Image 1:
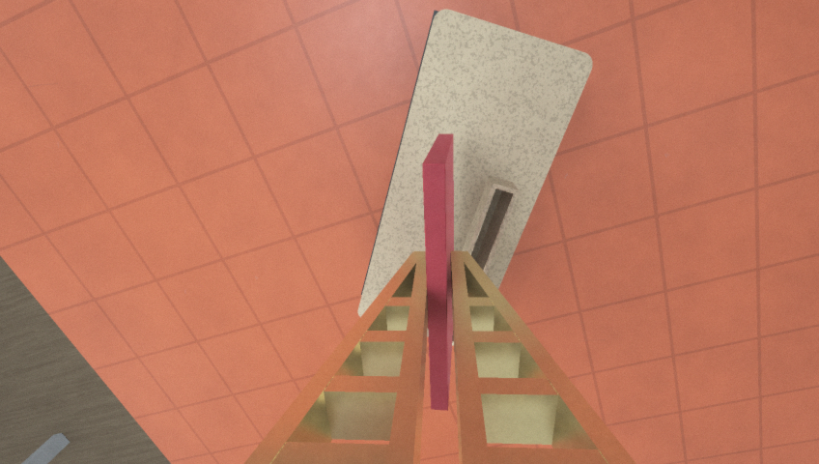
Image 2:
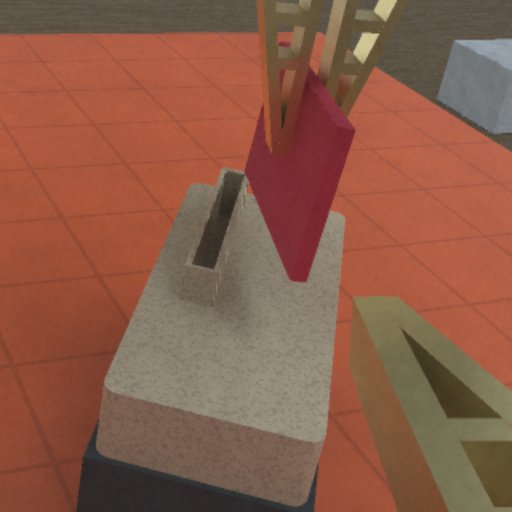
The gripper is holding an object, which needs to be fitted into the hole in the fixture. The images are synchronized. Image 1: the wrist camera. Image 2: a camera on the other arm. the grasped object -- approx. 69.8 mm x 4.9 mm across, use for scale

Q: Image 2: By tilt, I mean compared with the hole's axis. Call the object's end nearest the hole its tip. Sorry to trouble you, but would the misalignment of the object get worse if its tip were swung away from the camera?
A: No
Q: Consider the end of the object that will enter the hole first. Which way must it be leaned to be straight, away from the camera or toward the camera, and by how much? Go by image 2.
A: Away from the camera, 1.5°
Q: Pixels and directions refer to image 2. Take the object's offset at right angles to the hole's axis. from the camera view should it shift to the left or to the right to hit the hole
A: to the left
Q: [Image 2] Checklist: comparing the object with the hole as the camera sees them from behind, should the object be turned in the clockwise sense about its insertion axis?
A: Yes
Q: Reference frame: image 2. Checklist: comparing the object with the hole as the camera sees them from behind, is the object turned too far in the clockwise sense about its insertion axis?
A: No
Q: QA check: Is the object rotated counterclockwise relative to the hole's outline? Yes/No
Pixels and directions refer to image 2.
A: Yes
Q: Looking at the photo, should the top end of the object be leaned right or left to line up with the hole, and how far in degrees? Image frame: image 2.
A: Left, 3.5°
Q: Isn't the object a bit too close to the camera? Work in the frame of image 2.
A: Yes
